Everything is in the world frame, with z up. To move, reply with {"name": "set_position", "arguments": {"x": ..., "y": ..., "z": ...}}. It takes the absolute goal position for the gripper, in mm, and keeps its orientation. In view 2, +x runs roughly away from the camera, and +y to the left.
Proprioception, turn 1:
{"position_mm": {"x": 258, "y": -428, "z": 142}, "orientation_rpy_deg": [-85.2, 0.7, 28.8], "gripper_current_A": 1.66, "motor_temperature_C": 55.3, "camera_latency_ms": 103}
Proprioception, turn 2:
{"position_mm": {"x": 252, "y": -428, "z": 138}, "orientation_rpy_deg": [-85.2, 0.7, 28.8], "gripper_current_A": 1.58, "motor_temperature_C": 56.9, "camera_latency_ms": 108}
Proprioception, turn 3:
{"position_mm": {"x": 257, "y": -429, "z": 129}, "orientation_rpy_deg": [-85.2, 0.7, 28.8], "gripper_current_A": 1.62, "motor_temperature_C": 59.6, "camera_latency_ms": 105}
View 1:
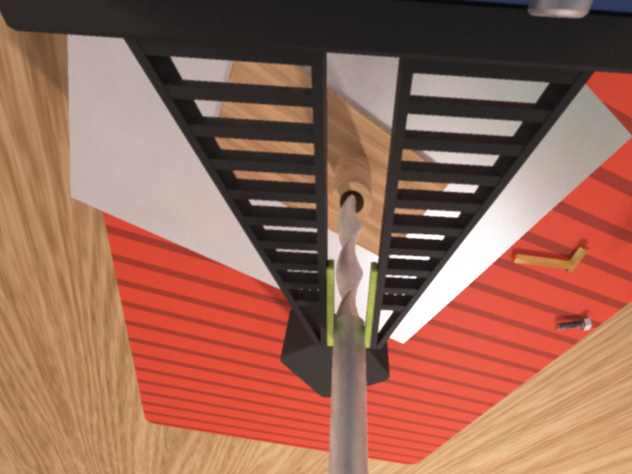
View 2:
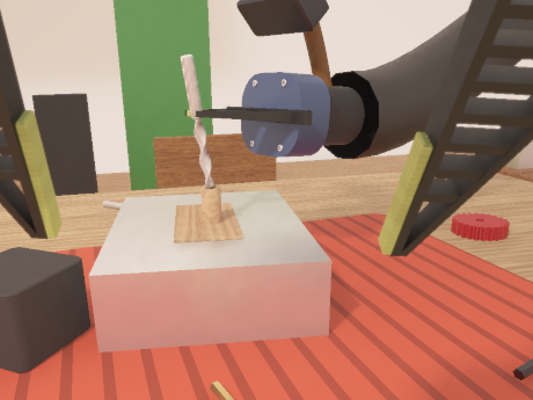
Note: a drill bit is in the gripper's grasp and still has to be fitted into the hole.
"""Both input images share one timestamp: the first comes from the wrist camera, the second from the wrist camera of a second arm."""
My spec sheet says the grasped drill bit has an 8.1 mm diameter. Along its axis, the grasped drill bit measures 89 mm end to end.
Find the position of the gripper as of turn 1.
{"x": 258, "y": -428, "z": 142}

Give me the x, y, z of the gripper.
{"x": 257, "y": -429, "z": 129}
